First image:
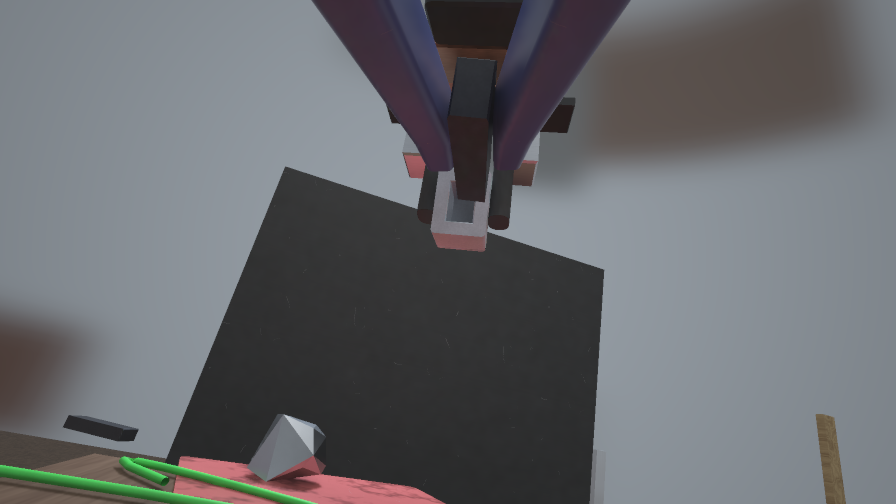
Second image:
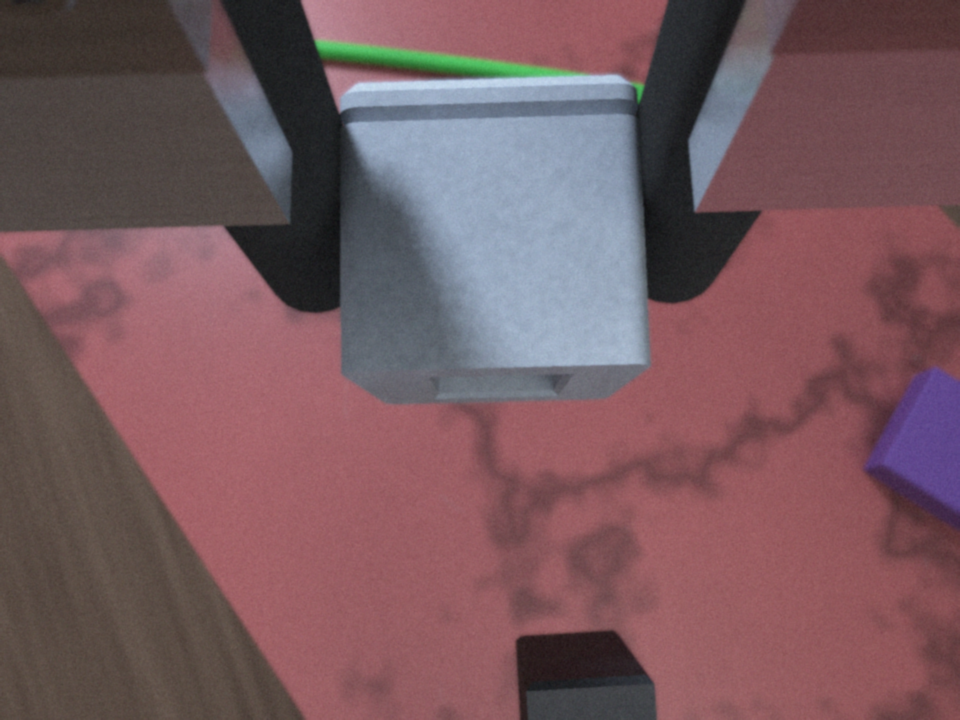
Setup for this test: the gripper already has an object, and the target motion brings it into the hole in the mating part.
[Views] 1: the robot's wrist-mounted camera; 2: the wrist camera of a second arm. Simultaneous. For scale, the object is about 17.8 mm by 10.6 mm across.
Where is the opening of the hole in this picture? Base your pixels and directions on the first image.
(461, 201)
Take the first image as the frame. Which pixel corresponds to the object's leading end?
(474, 180)
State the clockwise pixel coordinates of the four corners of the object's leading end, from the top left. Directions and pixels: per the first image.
(465, 159), (488, 162), (483, 201), (459, 198)
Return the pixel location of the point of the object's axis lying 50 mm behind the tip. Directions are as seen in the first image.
(472, 109)
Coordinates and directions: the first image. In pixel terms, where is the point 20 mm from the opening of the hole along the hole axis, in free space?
(458, 182)
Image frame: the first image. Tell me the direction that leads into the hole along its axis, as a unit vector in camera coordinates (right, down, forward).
[0.09, 0.27, 0.96]
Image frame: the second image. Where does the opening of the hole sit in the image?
(495, 388)
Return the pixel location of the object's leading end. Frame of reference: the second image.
(577, 653)
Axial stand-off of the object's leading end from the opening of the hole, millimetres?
25 mm
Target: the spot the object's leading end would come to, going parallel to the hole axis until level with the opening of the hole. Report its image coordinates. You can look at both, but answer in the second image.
(567, 387)
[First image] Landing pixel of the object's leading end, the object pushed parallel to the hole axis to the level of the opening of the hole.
(476, 204)
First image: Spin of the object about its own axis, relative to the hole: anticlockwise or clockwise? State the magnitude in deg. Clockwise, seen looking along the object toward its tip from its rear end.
clockwise, 2°
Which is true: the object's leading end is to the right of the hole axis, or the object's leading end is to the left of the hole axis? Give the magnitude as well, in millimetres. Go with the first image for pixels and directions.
right, 6 mm
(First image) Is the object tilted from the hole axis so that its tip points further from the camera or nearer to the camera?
further
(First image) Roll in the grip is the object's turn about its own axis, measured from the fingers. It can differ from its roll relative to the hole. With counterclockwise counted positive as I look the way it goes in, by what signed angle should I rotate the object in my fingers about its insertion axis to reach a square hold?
8°
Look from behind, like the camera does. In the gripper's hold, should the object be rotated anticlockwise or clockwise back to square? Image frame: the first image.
It should be rotated anticlockwise by 8 degrees.
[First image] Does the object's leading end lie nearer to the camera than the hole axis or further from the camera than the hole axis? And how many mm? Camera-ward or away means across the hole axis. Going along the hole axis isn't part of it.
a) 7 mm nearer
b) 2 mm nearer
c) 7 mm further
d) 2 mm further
b
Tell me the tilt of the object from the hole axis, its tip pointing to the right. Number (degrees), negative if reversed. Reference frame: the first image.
-1
